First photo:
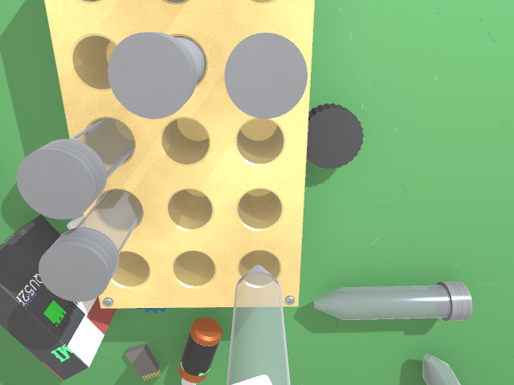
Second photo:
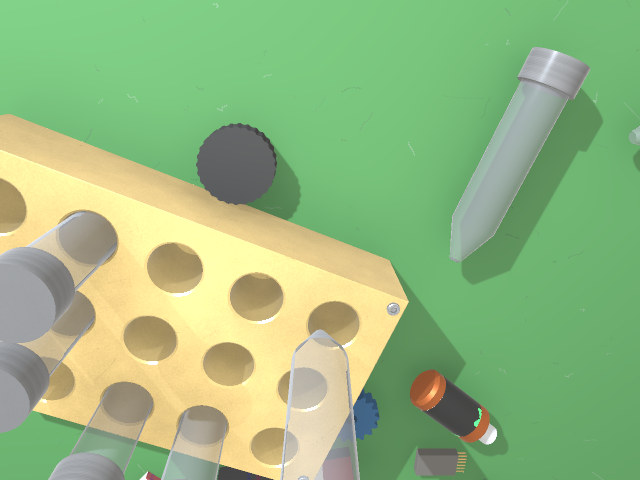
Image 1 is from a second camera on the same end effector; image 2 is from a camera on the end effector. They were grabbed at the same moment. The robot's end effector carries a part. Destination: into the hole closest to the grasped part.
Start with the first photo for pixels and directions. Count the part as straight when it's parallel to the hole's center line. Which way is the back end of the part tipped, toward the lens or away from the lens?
Toward the lens

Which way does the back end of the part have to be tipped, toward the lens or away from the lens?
Away from the lens

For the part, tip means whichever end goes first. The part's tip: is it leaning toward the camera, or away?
away

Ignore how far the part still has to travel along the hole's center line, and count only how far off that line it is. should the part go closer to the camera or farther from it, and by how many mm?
farther from the camera, 7.0 mm

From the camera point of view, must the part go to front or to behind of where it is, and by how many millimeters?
To behind, 7.0 mm

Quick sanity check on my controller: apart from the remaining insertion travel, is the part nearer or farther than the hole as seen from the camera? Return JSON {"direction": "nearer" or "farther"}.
{"direction": "nearer"}

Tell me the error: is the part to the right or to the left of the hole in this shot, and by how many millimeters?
To the left, 0.8 millimeters

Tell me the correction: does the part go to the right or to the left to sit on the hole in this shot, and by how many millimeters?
To the right, 0.8 millimeters

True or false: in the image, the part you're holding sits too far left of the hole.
True
